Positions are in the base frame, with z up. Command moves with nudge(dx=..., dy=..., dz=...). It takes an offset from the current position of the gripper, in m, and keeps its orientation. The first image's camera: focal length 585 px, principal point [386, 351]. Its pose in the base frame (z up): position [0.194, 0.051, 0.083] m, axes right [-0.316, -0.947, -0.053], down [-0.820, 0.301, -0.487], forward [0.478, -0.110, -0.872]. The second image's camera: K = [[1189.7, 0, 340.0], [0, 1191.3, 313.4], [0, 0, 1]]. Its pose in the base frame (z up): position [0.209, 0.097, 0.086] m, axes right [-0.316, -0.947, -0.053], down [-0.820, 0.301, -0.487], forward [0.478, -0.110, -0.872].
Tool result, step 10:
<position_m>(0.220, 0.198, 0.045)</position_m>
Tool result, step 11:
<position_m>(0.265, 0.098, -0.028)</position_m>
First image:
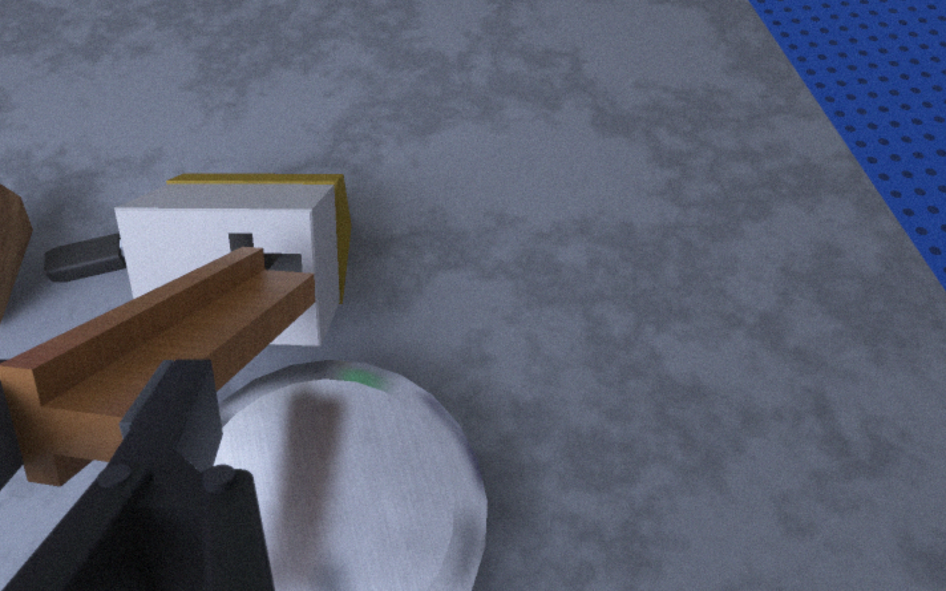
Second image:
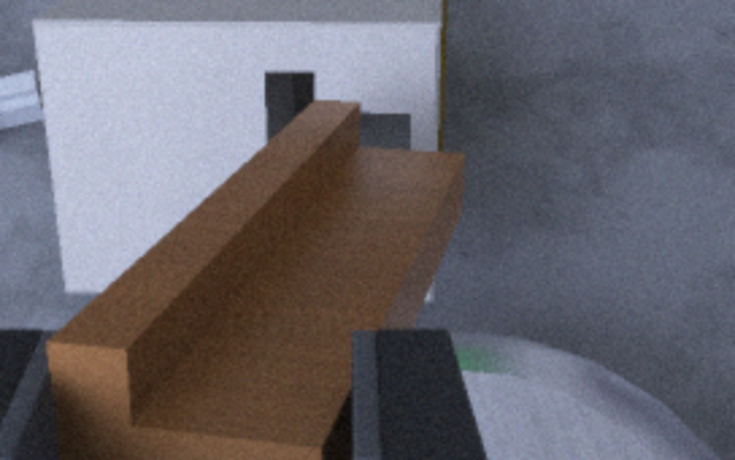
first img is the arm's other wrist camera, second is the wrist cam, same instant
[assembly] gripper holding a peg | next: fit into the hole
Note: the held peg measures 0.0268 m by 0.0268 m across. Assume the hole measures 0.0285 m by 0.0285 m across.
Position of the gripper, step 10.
(0.220, 0.198, 0.045)
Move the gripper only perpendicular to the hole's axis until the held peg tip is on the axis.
nudge(dx=0.003, dy=0.010, dz=-0.001)
